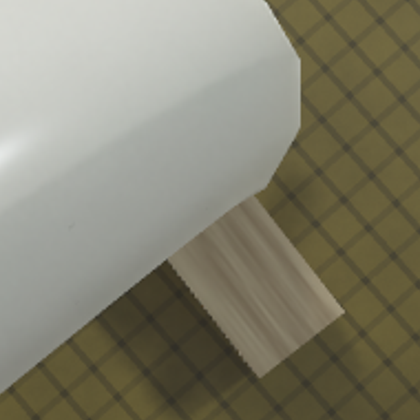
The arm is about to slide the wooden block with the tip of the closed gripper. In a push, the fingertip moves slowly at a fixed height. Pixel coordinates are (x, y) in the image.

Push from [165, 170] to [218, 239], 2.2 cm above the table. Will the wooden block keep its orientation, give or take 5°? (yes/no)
yes
